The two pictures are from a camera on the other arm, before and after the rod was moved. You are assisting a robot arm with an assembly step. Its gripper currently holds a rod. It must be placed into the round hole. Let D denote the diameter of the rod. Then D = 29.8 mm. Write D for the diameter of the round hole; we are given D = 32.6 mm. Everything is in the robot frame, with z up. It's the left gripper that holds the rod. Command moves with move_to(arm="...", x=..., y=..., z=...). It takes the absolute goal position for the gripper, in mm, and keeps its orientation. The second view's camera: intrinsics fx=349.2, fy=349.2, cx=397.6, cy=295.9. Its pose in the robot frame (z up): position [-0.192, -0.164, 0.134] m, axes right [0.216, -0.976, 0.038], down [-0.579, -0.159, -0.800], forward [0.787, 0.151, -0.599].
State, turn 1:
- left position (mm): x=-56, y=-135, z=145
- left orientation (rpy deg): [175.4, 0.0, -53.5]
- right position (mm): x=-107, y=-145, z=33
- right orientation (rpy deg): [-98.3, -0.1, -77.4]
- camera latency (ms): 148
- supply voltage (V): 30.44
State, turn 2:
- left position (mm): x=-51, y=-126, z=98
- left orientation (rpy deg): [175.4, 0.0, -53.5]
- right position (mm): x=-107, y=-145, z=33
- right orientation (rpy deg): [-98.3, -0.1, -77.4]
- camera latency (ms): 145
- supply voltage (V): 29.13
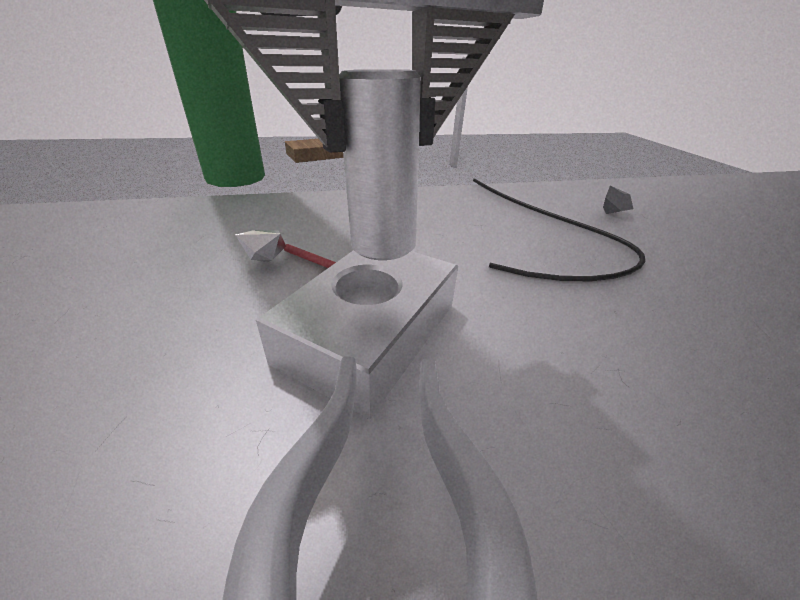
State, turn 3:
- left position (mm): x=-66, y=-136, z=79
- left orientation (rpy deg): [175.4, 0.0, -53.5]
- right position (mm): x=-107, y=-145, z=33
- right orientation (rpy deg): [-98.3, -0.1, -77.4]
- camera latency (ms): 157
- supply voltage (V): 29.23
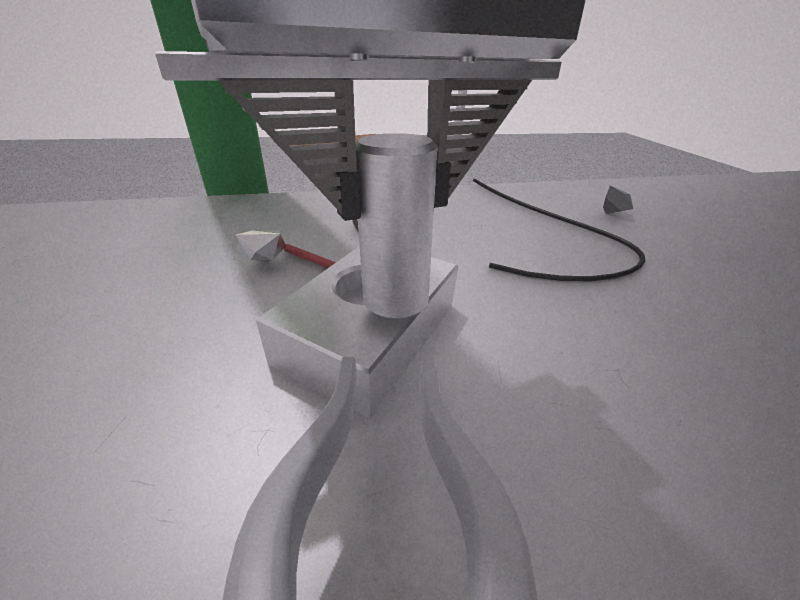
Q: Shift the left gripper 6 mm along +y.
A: move_to(arm="left", x=-66, y=-130, z=79)
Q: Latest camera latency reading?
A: 157 ms
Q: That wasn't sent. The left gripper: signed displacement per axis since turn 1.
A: x=-10, y=-1, z=-66
